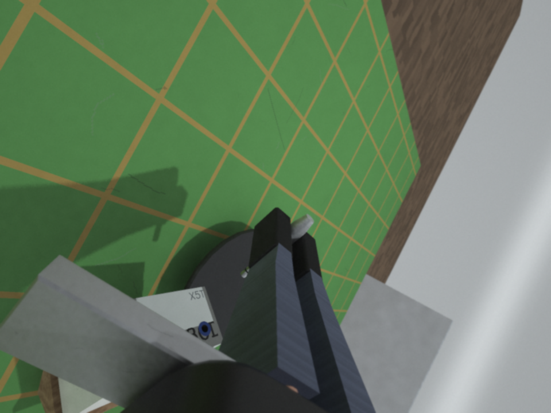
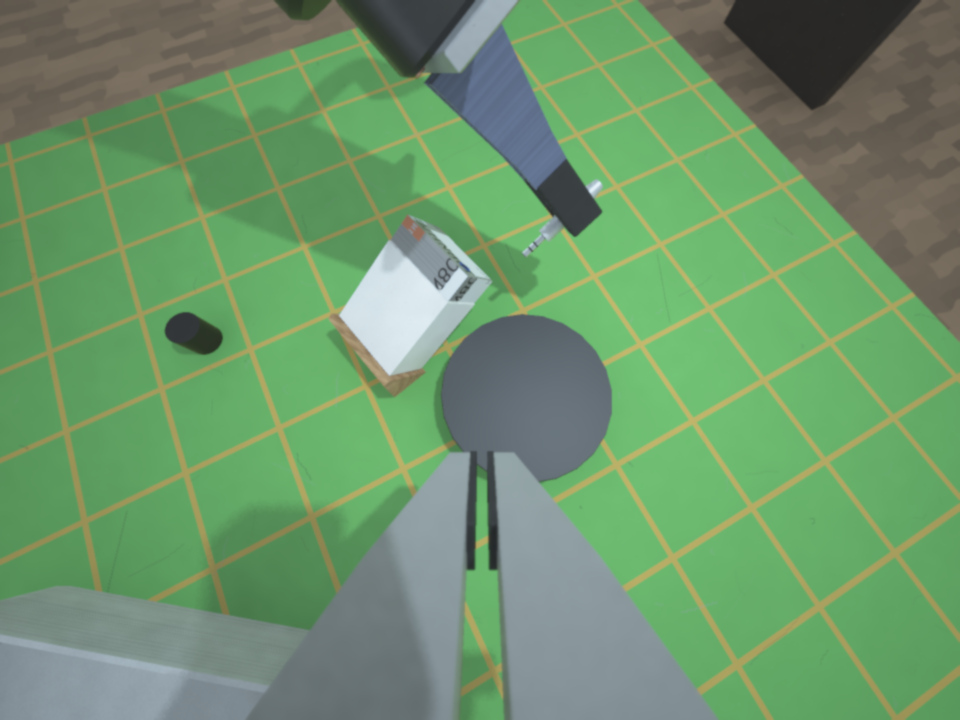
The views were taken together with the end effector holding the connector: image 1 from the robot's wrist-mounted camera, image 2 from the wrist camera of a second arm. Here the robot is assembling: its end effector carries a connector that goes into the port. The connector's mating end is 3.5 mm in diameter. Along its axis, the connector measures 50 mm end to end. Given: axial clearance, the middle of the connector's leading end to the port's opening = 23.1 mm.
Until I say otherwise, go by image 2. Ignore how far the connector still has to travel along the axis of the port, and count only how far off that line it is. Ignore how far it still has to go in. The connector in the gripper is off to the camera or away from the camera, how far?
Away from the camera, 9 mm.
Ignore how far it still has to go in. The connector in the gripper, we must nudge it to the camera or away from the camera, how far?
To the camera, 9 mm.
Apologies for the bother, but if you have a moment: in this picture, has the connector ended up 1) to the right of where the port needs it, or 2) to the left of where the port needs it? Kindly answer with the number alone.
1
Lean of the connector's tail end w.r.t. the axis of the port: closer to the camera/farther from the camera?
Farther
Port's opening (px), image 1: [204, 328]
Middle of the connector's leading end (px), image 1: [242, 275]
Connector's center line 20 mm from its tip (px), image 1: [267, 254]
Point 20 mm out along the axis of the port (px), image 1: [229, 313]
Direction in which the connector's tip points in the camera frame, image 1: [-0.69, 0.63, 0.34]
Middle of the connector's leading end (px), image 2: [523, 255]
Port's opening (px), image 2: [464, 266]
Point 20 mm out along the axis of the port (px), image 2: [488, 235]
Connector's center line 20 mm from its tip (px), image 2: [552, 228]
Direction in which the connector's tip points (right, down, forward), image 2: [-0.72, 0.63, 0.30]
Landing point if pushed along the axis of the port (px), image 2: [496, 288]
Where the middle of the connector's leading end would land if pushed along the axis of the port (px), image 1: [216, 293]
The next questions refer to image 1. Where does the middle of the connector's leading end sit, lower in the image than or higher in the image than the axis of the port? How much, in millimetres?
12 mm higher
